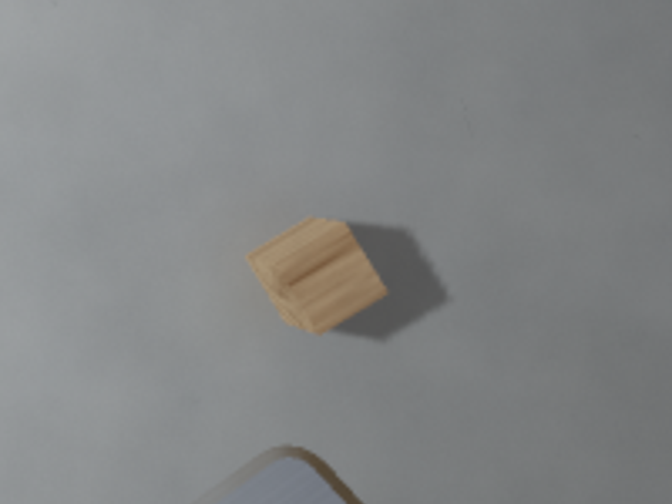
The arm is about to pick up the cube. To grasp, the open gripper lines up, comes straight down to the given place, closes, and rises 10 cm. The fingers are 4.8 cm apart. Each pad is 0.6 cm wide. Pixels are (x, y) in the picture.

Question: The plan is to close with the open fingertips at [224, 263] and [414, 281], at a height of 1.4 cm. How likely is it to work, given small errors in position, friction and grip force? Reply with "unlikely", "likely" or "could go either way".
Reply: likely
